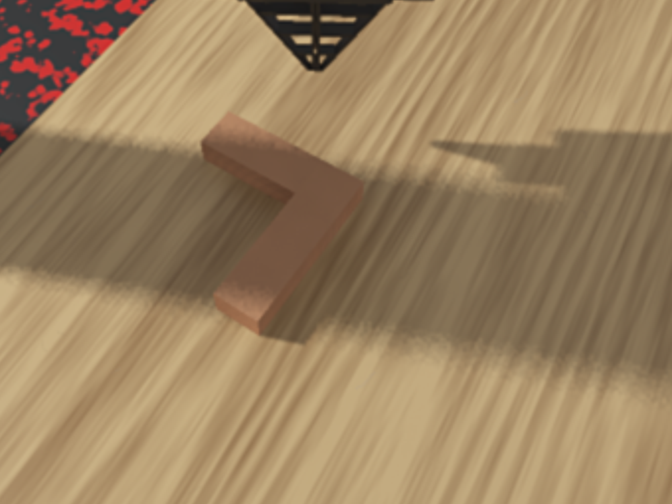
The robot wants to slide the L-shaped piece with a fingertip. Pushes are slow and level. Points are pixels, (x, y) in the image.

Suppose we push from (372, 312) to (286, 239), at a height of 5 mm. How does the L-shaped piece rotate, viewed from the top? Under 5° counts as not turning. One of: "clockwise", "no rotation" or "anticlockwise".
clockwise
